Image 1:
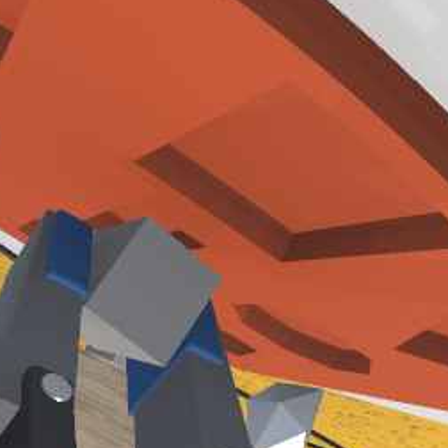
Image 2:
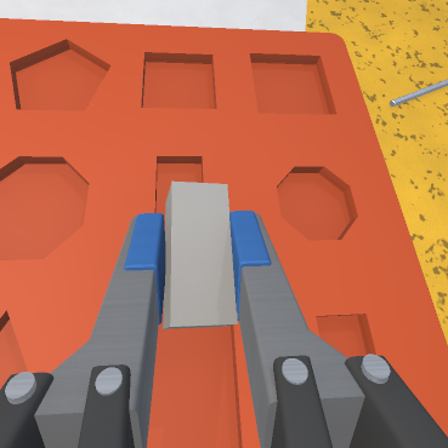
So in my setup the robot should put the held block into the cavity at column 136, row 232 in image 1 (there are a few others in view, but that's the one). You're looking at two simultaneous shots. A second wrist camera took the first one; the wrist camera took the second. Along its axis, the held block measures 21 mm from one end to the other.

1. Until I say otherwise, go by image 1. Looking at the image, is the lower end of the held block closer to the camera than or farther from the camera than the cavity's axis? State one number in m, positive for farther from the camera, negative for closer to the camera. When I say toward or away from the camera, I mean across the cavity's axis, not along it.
-0.026

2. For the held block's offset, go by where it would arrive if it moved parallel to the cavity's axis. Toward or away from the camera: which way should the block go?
Away from the camera

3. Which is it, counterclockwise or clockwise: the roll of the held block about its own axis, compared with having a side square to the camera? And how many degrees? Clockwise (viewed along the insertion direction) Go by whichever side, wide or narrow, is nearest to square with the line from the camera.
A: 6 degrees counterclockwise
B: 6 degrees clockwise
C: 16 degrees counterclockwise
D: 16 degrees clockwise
D

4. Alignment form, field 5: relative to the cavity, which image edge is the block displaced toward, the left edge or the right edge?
Right edge

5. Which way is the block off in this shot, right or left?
It's off to the right.

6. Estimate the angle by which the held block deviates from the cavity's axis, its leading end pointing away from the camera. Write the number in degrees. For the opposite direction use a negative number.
2

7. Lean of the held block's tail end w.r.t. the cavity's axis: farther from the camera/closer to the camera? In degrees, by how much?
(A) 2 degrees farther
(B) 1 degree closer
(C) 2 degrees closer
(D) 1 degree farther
C
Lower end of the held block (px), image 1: (143, 254)
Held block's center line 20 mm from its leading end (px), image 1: (91, 328)
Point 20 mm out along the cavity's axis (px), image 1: (101, 299)
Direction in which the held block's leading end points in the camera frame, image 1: [0.56, -0.80, 0.21]
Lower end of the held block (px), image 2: (191, 260)
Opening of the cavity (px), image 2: (179, 202)
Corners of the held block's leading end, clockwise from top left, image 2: (165, 202), (214, 204), (220, 326), (162, 329)
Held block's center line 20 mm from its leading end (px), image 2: (202, 247)
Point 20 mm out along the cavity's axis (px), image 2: (180, 183)
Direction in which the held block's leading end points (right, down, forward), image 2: [-0.22, 0.47, 0.85]
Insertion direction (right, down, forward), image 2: [-0.09, 0.48, 0.87]
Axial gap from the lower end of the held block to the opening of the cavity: 0.011 m
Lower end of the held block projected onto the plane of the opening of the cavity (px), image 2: (189, 266)
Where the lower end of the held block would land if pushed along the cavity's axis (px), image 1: (165, 213)
